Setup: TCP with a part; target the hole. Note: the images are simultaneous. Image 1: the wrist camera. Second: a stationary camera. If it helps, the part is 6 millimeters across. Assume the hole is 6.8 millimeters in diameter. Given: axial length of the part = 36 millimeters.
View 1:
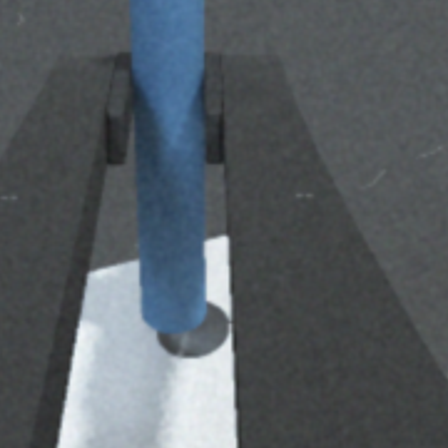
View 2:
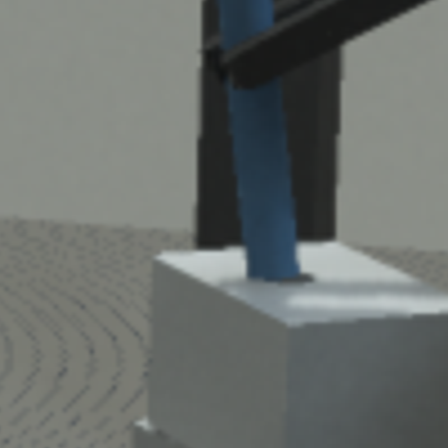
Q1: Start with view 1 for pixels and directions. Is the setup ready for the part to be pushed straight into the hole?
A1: No. Swing the part's top 6 degrees to the left and 6 degrees toward the viewer, pivoting on its leading end. Shift the part 1.5 mm to the right and 2.0 mm toward the viewer. Then push it straight in.
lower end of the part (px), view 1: (173, 310)
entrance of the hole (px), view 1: (193, 328)
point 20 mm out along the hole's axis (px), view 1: (168, 175)
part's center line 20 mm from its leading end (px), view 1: (169, 136)
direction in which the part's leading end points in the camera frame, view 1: [0.00, 0.82, 0.57]
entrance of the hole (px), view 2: (285, 277)
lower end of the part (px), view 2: (273, 275)
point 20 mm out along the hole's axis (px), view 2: (292, 103)
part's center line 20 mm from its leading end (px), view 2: (255, 99)
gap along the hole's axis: 0.6 mm
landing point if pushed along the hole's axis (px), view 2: (273, 280)
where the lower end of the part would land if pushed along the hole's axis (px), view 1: (174, 314)
